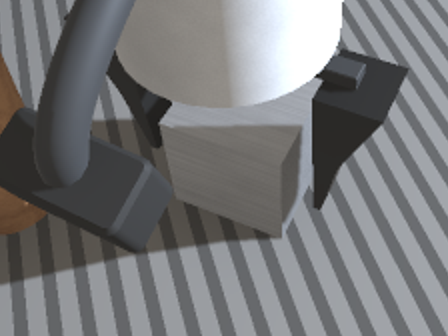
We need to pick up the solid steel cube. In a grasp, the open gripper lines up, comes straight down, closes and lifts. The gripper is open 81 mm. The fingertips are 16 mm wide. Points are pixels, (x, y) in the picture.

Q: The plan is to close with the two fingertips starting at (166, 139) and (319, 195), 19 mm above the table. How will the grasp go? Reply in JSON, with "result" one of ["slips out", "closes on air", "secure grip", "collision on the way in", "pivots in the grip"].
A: {"result": "secure grip"}
